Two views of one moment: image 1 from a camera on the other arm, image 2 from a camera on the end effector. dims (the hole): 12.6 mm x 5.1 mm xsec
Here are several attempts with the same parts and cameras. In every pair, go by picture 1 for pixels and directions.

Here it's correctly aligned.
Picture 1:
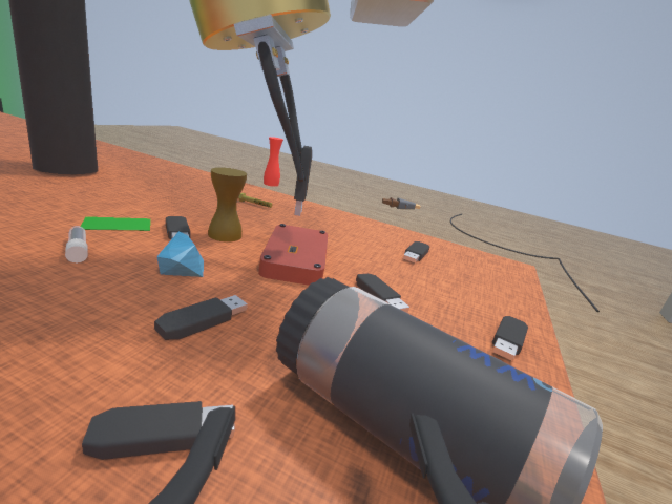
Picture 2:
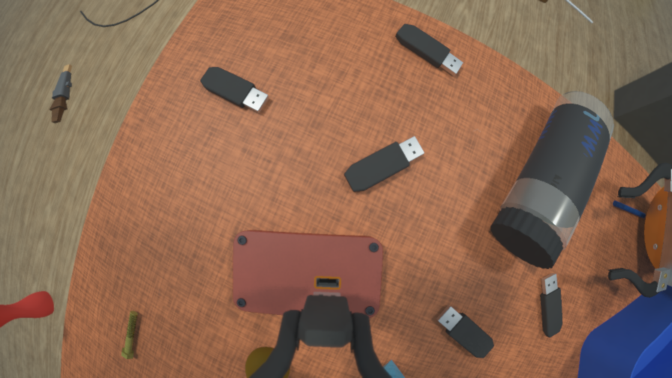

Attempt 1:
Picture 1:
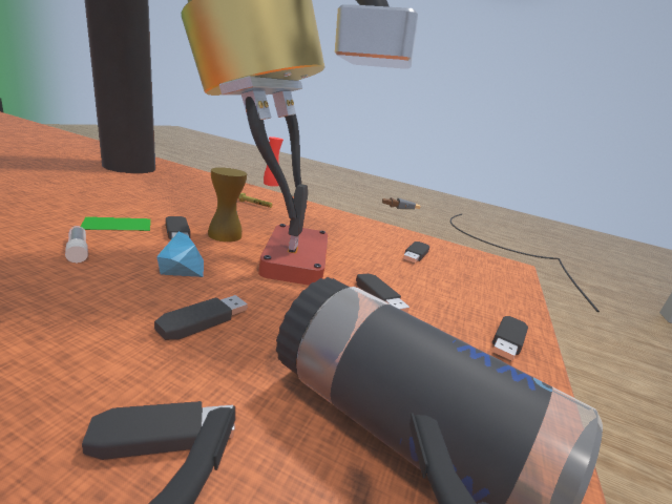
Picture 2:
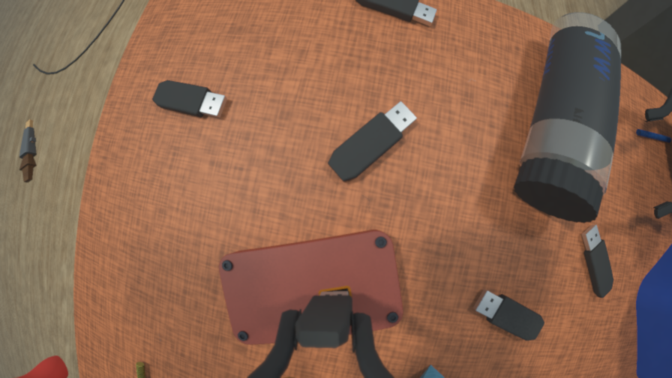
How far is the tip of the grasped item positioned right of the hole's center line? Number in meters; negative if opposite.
0.0000
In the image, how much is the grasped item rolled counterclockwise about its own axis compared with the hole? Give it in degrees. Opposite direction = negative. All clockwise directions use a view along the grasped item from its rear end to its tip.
-8
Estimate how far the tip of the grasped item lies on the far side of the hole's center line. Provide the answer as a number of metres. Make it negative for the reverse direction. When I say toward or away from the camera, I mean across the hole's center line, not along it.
0.0001
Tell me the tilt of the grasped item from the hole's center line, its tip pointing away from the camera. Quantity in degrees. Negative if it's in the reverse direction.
-3
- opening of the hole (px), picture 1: (292, 249)

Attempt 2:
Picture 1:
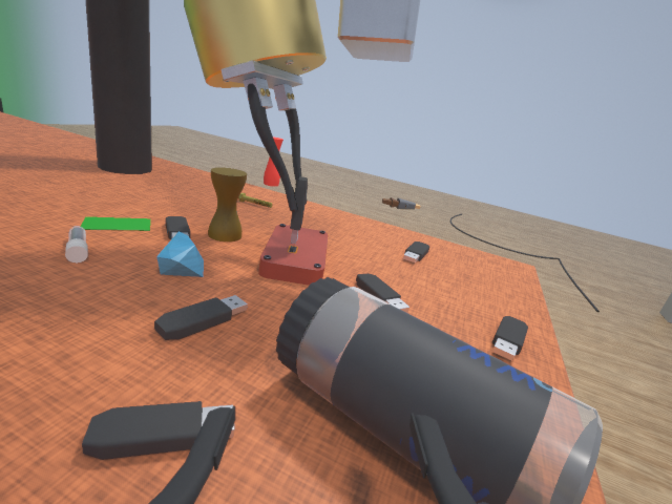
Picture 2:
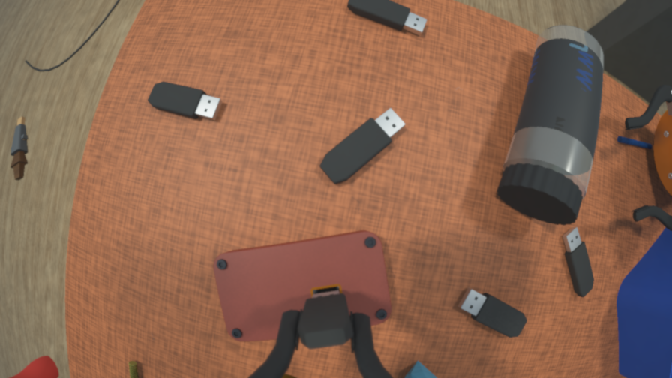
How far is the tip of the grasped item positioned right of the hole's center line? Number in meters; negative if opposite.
0.0000
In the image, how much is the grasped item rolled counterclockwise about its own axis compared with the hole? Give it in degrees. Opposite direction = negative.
0
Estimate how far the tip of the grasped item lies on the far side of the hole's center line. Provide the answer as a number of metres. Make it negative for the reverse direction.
-0.0001
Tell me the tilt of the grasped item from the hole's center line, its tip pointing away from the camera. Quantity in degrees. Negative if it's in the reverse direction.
0
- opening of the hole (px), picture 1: (292, 249)
